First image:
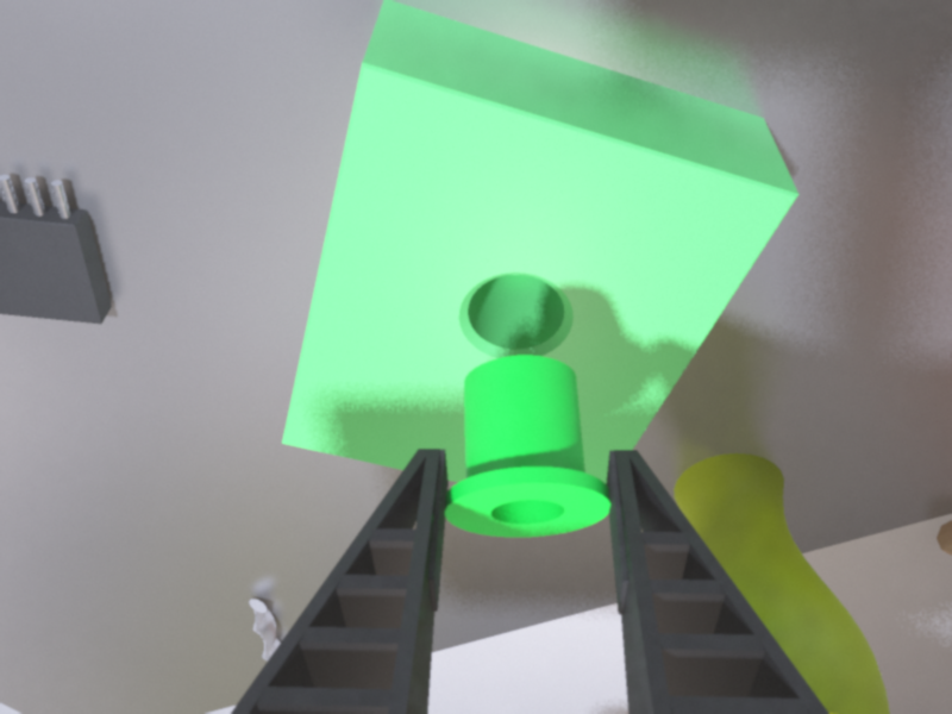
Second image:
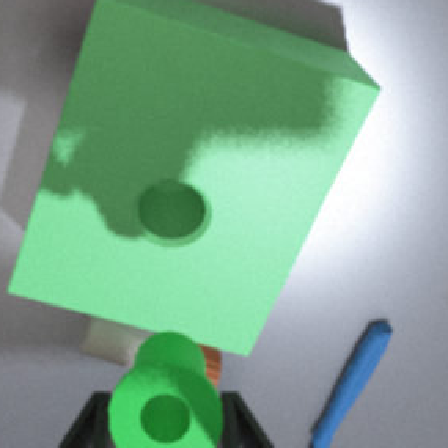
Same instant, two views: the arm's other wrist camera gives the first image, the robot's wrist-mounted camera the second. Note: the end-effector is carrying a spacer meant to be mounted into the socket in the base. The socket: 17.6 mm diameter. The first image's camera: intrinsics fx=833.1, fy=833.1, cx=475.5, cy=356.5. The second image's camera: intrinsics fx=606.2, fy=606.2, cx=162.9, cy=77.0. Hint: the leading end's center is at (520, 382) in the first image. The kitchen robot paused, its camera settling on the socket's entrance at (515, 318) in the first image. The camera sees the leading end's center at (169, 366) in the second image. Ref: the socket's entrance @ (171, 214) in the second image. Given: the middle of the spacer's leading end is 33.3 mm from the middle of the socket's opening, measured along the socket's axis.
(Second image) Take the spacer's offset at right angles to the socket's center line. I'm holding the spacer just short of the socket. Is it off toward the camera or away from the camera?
It's off away from the camera.
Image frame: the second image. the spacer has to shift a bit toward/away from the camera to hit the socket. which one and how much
toward, 16.1 mm
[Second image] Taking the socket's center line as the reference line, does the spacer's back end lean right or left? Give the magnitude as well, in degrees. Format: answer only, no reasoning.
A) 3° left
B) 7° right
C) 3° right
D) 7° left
A
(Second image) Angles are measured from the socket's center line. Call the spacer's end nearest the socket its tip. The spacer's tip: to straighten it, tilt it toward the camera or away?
Toward, by 19°.
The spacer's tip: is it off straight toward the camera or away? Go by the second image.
Away, by 19°.
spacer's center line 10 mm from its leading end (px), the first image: (524, 450)
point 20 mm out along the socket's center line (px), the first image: (515, 397)
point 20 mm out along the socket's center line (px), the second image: (173, 264)
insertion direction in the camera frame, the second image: [0.00, -0.36, 0.93]
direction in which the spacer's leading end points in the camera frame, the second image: [0.05, -0.04, 1.00]
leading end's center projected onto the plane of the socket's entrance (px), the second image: (168, 266)
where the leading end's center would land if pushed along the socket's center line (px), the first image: (520, 244)
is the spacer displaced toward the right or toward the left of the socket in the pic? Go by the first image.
toward the right
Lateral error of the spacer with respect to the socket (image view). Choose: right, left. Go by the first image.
Right
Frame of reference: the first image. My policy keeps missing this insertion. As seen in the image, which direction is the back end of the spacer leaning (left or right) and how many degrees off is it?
Right, 3 degrees
